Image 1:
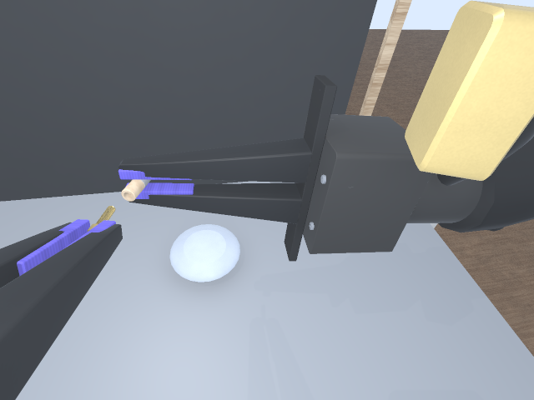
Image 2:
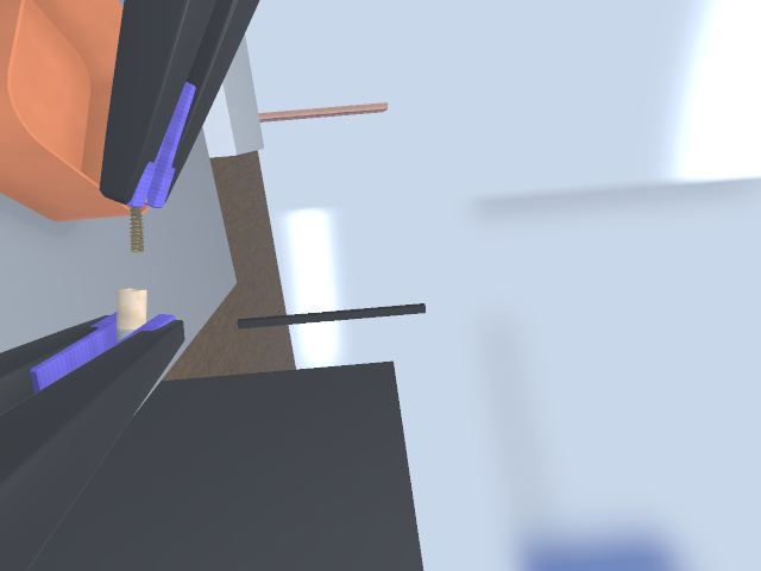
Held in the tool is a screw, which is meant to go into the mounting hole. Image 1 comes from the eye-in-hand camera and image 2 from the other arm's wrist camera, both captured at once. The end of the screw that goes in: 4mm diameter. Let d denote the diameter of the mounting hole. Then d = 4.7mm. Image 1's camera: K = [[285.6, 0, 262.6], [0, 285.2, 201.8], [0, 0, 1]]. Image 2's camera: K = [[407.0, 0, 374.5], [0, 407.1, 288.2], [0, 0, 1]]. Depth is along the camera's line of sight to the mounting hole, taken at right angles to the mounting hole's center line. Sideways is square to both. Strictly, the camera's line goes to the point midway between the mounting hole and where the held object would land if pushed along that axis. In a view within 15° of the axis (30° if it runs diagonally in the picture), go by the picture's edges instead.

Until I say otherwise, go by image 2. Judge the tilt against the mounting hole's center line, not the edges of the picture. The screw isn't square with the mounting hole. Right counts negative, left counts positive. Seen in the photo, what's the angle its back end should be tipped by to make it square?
-3°
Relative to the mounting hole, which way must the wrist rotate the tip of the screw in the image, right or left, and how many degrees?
Left, 3 degrees
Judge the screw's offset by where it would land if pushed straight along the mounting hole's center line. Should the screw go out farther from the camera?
No
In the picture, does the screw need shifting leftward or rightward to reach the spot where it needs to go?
It needs shifting leftward.
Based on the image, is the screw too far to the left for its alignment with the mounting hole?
No
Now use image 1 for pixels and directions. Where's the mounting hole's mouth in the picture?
(127, 195)
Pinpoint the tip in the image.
(111, 208)
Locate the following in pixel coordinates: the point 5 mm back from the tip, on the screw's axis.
(107, 214)
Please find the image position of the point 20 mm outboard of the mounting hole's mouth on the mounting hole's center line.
(107, 219)
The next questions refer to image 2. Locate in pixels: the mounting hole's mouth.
(132, 289)
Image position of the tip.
(137, 252)
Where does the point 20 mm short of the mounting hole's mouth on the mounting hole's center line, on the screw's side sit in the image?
(134, 224)
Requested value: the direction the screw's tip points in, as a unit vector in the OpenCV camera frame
[-0.06, 0.98, 0.17]
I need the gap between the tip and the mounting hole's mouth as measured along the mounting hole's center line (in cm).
1.16
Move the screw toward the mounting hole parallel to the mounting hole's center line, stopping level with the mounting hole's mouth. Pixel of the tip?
(136, 288)
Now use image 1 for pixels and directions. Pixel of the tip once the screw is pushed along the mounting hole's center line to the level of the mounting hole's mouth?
(123, 195)
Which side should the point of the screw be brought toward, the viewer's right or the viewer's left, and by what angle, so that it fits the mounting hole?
The viewer's right, 5°
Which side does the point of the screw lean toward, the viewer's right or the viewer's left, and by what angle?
The viewer's left, 5°
